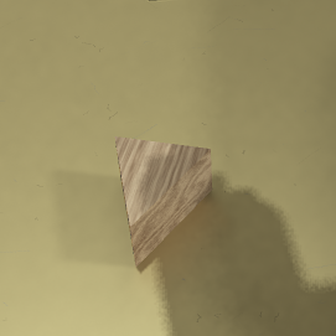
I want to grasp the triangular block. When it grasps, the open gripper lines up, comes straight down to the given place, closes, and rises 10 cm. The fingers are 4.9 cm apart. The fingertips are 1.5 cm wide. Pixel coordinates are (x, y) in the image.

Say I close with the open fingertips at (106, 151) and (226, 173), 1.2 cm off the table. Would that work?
Yes.
